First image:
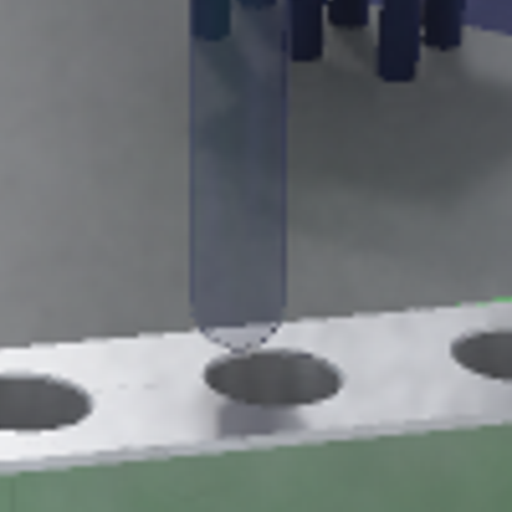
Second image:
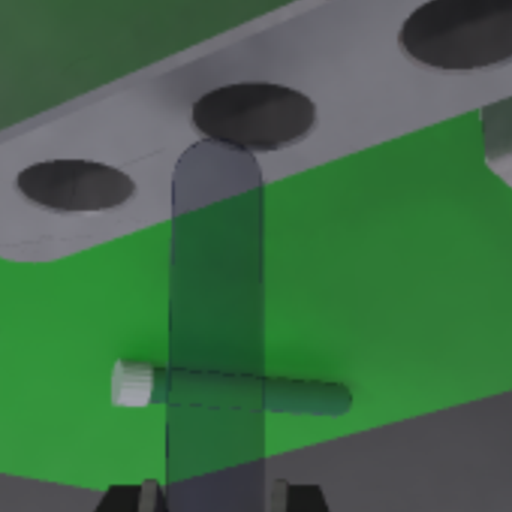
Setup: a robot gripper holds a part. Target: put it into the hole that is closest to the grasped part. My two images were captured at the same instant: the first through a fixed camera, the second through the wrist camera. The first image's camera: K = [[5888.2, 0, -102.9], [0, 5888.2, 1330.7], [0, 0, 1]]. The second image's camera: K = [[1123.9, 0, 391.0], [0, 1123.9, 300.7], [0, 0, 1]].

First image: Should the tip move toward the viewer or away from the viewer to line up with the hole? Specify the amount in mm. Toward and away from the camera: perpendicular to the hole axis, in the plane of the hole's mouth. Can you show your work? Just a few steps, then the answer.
The first image: tip at (238, 343), hole at (274, 377)
The second image: tip at (218, 142), hole at (254, 119)
Let g be the gap along the axis, d the offset away from the first image's camera, and s the offset to the right in the first image
s ≈ -3.4 mm
In the first image it looks 2.7 mm out along the axis: 0.91 g + 0.41 d = 2.7
In the second image it looks 2.1 mm out along the axis: 0.85 g - 0.51 d - 0.14 s = 2.1
Solving: g = 2.5 mm, d = 1.0 mm
=> Toward, 1.0 mm
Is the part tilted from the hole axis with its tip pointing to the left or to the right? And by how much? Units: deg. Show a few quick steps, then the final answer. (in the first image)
Tip at (238, 343)
30 mm back along its center line: (238, 29)
If it were straight, that would be at (257, 19)
The difference has a component of 17.7 px to the left
At about 11.68 px/mm, that's 17.7 / 11.68 = 1.5 mm
Its tail end leans asin(1.5 / 30) = 3° that way, so its tip points to the right
=> Right, 3°
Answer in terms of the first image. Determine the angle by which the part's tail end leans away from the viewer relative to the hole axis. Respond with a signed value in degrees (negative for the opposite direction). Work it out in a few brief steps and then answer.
If it were straight, the part would be seen about 66° from end-on
It's seen about 62° from end-on
Its tail end leans 66 - 62 = 4° toward the viewer, so its tip points away from the viewer
=> -4
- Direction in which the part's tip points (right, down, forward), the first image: [0.03, 0.80, 0.61]
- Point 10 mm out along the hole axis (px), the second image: (257, 211)
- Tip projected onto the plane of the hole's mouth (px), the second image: (218, 119)
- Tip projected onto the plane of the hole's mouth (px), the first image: (236, 370)
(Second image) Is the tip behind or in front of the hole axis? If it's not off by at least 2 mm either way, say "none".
none
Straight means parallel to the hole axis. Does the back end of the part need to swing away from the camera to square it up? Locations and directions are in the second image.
No
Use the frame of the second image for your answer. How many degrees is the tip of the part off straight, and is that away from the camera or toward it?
5°, toward the camera
